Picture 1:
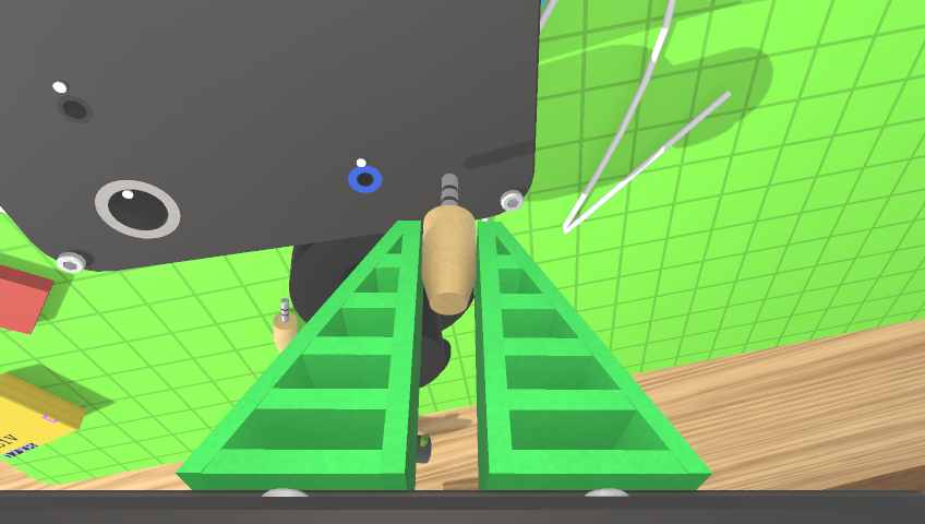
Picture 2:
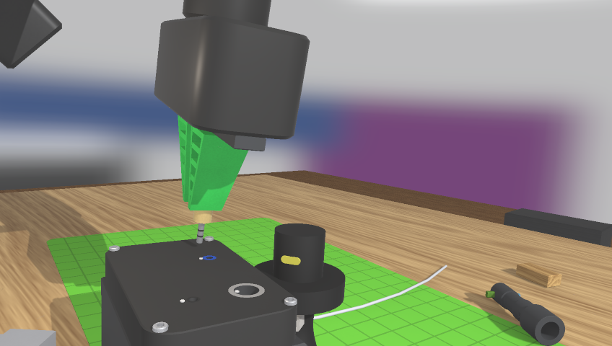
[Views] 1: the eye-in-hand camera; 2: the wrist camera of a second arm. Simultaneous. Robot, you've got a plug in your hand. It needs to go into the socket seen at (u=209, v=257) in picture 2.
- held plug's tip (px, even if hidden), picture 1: (449, 178)
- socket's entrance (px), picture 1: (365, 179)
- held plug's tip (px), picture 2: (199, 242)
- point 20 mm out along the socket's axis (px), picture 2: (210, 222)
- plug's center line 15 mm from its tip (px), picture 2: (202, 218)
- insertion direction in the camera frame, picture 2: [-0.06, 0.99, 0.13]
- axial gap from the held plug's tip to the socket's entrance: 3.2 mm
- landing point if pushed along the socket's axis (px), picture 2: (199, 248)
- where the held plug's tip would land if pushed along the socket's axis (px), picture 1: (448, 169)

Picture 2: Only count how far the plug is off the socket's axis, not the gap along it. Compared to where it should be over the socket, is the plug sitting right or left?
left

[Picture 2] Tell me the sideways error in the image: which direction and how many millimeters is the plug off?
Left, 5.8 mm

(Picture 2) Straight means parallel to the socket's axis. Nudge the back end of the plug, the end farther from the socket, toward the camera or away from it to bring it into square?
Away from it

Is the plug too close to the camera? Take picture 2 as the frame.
No.

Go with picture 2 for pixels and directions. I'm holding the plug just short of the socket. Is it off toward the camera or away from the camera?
It's off away from the camera.

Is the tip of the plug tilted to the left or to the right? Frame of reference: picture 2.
The tip is tilted to the left.

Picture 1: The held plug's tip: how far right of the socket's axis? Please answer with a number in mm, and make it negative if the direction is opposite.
18.5
